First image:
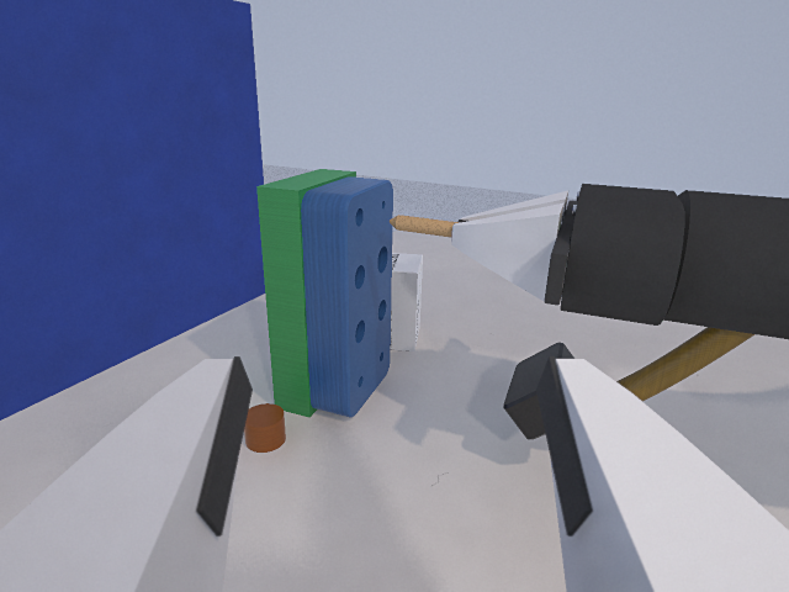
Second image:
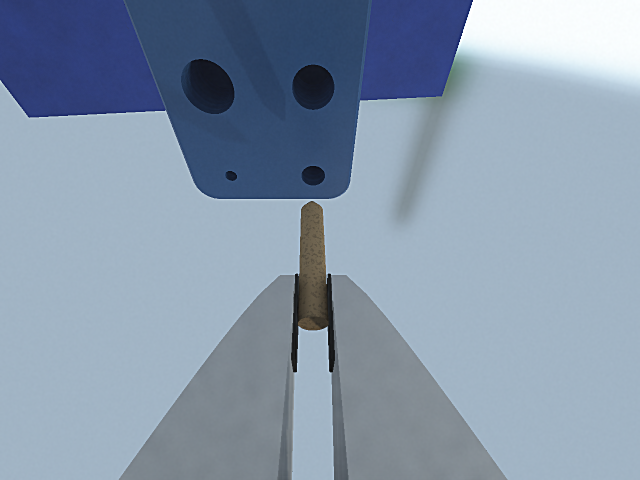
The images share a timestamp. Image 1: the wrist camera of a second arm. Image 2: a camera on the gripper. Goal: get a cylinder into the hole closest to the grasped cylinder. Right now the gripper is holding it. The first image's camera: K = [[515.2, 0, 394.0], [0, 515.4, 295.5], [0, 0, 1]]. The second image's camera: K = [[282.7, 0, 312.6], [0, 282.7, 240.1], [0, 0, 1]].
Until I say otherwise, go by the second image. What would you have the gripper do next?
It's lined up and straight, so push it straight in.
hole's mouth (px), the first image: [359, 217]
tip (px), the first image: [389, 221]
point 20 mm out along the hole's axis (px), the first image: [393, 221]
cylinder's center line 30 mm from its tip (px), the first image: [443, 228]
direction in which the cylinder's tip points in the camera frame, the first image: [-0.93, -0.17, 0.33]
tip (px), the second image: [311, 202]
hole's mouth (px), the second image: [313, 175]
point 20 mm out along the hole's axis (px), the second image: [313, 207]
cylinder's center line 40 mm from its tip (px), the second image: [312, 294]
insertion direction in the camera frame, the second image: [0.00, -0.75, 0.66]
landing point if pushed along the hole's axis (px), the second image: [311, 175]
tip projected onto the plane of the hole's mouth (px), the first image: [359, 217]
